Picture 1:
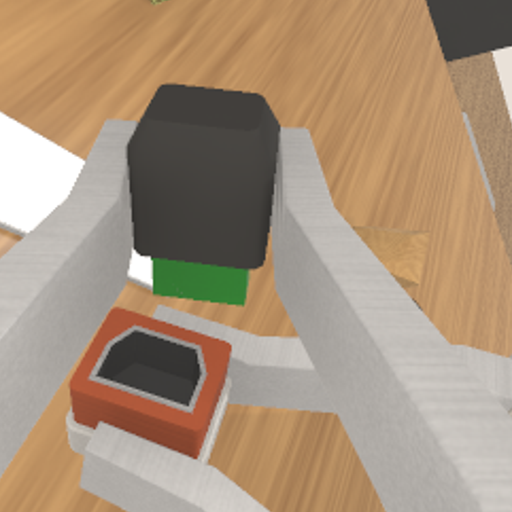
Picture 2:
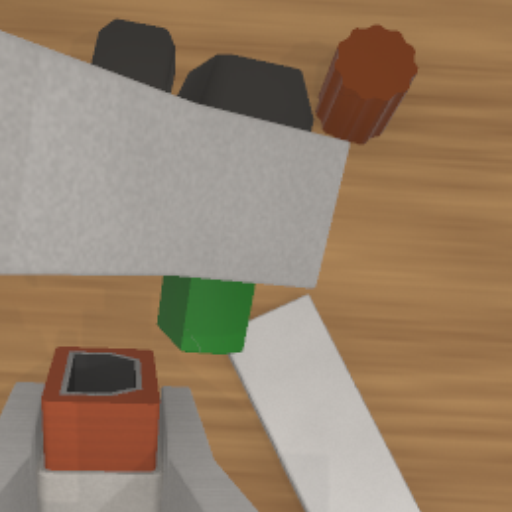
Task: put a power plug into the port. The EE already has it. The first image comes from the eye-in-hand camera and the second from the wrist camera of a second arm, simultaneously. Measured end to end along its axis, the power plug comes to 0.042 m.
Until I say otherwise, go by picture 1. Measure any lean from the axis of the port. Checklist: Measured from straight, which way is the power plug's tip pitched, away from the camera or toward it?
The tip is pitched 6.0° toward the camera.

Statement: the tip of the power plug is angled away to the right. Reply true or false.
true

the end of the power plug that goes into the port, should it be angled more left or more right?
left

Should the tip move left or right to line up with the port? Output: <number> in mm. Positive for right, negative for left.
-8.5

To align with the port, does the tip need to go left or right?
Left

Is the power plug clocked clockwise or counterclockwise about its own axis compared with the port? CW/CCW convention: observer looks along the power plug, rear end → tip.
Counterclockwise

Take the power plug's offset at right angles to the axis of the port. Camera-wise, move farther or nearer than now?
Nearer

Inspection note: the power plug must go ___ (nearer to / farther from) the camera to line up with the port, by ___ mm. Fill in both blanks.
Nearer to, 15.5 mm

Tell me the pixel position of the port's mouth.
[154, 364]

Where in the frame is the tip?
[204, 280]

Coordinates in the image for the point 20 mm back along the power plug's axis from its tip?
[205, 206]

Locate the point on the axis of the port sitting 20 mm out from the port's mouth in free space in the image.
[157, 304]

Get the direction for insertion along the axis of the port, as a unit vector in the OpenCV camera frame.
[-0.15, 0.72, 0.68]

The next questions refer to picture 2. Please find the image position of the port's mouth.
[103, 372]

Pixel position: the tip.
[199, 340]

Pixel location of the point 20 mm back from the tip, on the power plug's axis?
[217, 223]

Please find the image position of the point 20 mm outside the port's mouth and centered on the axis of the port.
[104, 265]

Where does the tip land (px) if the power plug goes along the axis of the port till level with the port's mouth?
[195, 383]

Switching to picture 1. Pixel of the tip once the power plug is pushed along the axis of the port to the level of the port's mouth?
[201, 304]

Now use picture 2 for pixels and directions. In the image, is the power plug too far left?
No
